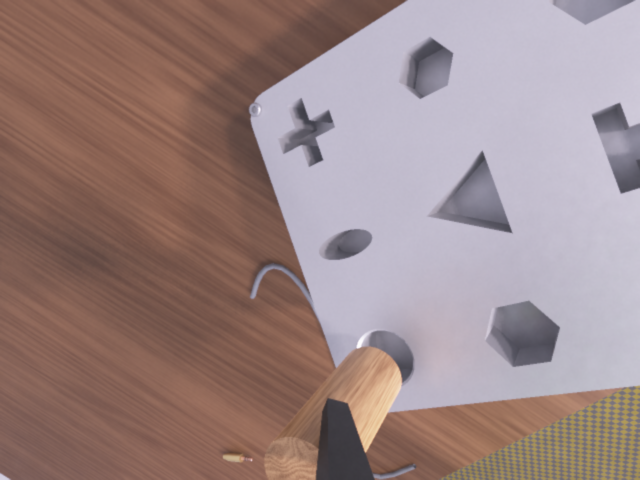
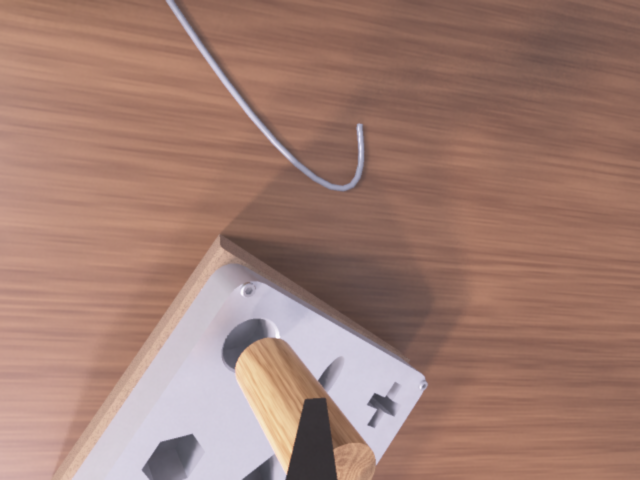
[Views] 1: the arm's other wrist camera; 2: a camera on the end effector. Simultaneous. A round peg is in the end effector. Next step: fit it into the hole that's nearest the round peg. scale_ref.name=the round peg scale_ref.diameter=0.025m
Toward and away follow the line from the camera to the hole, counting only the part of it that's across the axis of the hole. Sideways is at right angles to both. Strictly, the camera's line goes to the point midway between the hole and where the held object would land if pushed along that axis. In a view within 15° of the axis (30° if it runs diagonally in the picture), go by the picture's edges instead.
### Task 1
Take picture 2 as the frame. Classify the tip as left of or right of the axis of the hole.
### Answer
Left
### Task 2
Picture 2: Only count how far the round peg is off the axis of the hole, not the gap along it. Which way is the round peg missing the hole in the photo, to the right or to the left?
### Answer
It's missing it to the left.
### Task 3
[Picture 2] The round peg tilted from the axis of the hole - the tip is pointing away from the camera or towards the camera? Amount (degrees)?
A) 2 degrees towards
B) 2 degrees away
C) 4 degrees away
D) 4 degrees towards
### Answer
C
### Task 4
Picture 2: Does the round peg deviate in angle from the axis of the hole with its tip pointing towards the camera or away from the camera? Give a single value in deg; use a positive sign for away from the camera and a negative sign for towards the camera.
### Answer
+4
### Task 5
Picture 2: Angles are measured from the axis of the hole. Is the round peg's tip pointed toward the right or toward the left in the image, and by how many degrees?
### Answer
Toward the right, 4°
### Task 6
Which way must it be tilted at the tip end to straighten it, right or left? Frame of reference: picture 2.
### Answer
left
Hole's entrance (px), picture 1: (384, 358)
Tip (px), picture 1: (371, 374)
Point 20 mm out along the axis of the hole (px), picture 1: (365, 377)
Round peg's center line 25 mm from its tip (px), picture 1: (348, 408)
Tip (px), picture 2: (265, 364)
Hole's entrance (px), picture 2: (251, 345)
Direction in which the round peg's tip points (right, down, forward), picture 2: [-0.45, -0.31, 0.84]
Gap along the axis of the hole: 1.55 cm
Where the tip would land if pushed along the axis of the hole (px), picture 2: (249, 346)
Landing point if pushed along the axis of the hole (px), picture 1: (386, 360)
